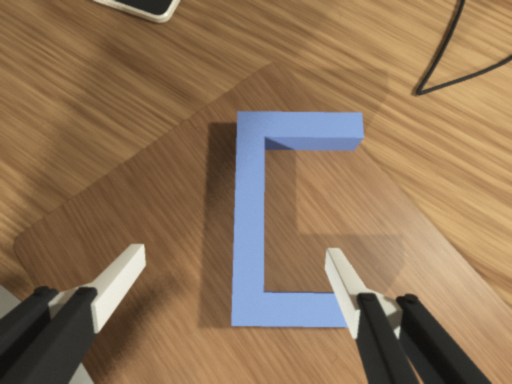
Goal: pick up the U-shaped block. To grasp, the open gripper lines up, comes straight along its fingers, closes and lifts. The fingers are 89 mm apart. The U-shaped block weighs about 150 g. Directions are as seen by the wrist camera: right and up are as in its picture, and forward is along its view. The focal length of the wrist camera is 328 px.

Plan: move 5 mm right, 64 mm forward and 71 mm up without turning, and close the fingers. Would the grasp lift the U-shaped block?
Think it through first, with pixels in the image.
Open fingertips: (183, 134) and (313, 136)
Their height above the table: 45 mm
Way in: clear.
Between the pads: nothing. They close 18 mm short of it.
Answer: No.

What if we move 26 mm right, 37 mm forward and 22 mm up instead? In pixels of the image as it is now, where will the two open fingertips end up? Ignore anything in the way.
(208, 207) and (356, 210)

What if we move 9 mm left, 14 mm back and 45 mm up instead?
(114, 161) and (311, 165)
